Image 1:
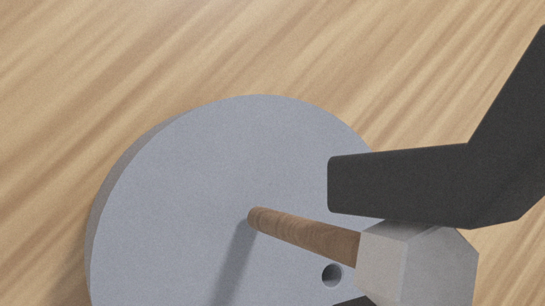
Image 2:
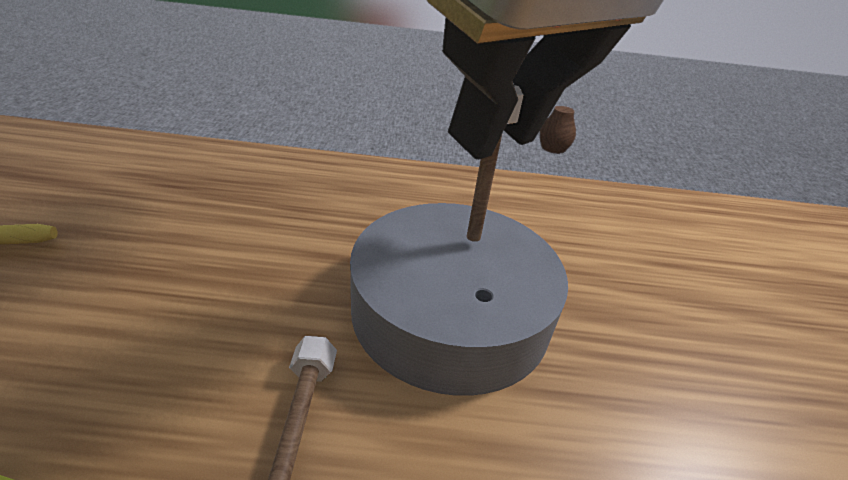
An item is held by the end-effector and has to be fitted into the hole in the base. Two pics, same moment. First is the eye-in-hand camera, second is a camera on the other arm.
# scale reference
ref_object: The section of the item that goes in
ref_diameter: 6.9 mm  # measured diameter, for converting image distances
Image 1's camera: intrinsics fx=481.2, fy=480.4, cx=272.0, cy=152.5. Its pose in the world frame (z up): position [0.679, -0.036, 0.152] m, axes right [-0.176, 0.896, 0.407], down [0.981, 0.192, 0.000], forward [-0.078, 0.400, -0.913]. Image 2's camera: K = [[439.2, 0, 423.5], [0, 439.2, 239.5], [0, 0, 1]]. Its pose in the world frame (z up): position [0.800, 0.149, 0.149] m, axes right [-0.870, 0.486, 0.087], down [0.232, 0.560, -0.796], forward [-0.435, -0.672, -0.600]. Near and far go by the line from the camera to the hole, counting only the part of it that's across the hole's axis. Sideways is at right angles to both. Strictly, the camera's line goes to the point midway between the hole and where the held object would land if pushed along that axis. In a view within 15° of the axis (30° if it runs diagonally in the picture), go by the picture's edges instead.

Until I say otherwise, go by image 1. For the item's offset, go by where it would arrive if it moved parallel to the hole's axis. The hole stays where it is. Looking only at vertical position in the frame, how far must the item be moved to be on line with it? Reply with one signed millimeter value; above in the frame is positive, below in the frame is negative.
-8 mm
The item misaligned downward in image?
No
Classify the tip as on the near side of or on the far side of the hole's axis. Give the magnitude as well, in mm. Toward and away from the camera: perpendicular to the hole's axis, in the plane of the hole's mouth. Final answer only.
33 mm to the near side
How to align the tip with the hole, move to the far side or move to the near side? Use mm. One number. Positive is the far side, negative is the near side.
33
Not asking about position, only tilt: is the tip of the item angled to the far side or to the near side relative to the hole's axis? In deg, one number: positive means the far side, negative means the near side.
0
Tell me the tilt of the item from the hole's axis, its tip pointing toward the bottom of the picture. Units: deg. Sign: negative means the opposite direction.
0
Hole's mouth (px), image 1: (332,276)
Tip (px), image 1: (258,218)
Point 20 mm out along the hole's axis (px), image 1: (370,293)
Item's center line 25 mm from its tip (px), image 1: (298,231)
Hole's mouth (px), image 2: (483,294)
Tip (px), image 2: (473,237)
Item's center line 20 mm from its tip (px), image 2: (480,201)
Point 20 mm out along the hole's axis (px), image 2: (492,258)
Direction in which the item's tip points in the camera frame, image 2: [-0.09, 0.80, 0.60]
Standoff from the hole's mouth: 5 mm
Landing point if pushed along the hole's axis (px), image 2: (472,245)
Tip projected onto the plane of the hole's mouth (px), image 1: (252,216)
